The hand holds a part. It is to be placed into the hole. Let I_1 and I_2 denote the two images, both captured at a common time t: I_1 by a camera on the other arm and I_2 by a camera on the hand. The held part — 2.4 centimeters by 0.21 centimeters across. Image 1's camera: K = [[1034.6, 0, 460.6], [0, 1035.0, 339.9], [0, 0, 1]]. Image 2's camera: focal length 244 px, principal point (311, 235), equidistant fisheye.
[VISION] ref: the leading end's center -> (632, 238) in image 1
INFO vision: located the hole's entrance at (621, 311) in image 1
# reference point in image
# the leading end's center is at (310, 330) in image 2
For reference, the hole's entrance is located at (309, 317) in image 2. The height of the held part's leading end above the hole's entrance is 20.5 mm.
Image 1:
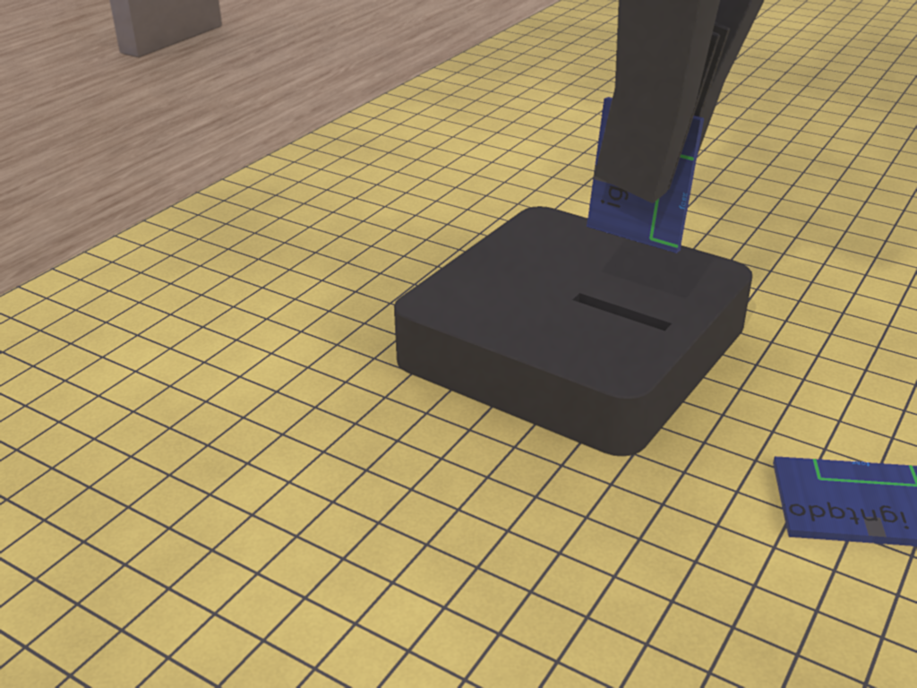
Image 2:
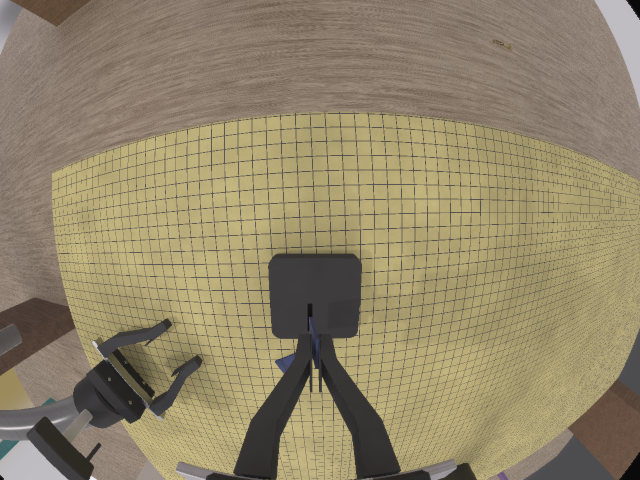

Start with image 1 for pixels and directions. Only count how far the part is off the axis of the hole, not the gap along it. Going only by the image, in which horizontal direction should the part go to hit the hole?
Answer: Leftward
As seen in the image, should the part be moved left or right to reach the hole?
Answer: Left
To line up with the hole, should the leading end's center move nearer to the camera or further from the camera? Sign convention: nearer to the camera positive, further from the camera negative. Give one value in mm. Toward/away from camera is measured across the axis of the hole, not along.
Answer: 0.4
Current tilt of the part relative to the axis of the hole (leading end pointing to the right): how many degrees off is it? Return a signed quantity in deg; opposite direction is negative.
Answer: -3
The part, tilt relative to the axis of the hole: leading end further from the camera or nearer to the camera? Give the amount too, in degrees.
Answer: 7 degrees nearer
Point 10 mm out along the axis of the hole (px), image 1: (624, 277)
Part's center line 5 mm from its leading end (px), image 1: (635, 219)
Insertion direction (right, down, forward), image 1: [0.01, 0.83, 0.56]
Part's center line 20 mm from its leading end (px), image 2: (314, 345)
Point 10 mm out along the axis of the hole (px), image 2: (309, 323)
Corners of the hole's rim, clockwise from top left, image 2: (307, 303), (312, 303), (312, 331), (307, 331)
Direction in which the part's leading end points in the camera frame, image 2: [-0.13, -0.13, 0.98]
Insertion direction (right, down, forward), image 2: [0.00, -0.13, 0.99]
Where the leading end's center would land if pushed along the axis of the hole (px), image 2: (310, 318)
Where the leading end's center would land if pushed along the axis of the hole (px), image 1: (625, 311)
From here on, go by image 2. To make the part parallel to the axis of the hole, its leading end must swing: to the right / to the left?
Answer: Right
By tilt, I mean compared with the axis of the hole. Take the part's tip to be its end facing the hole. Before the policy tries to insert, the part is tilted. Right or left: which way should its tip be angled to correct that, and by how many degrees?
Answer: Right, 8 degrees
